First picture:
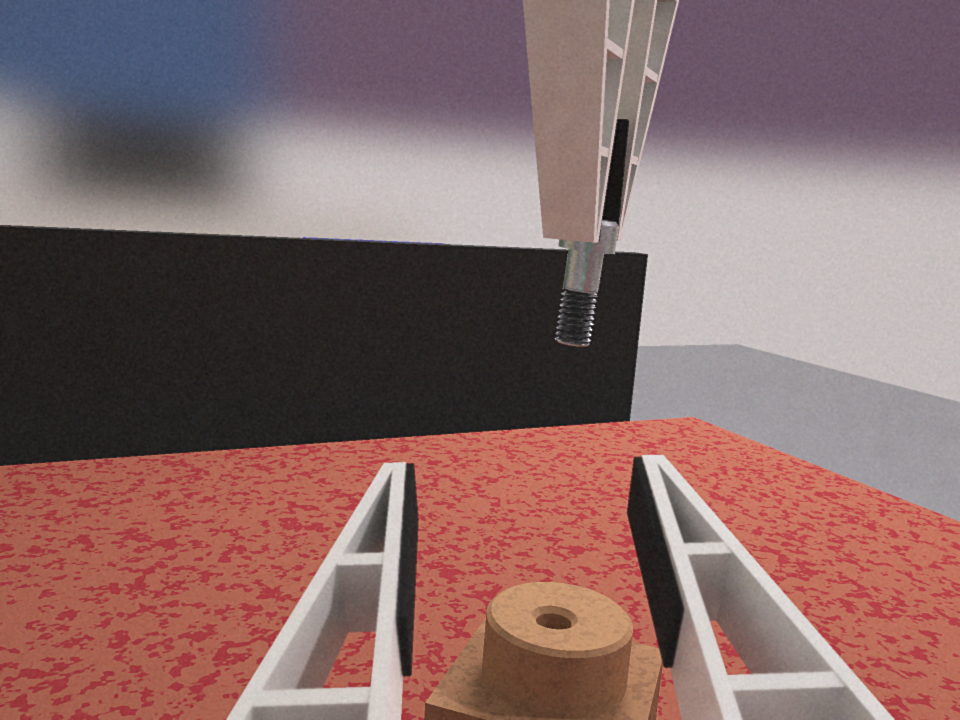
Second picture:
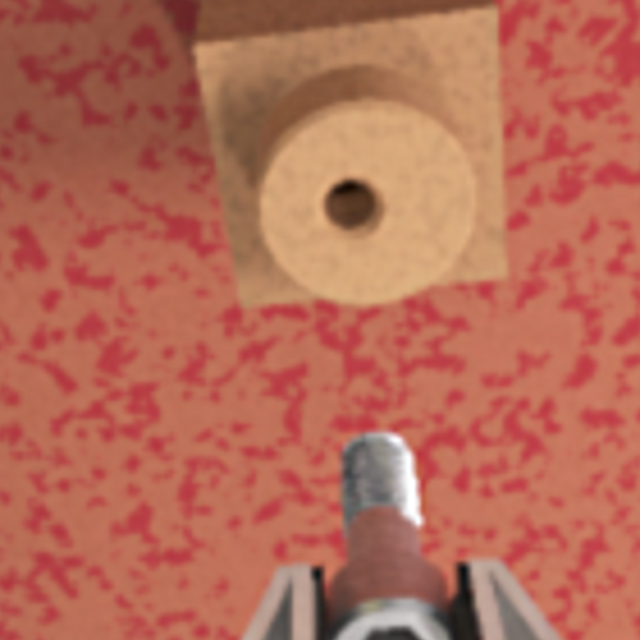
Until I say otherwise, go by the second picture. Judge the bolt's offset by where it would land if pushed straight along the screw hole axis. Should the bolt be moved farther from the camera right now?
Yes
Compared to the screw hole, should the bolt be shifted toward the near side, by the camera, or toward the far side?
Toward the far side, 2 mm.
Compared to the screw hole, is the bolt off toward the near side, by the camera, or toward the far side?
Toward the near side, 2 mm.
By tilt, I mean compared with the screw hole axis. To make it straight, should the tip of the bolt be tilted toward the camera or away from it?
The tip should be tilted 3° away from the camera.
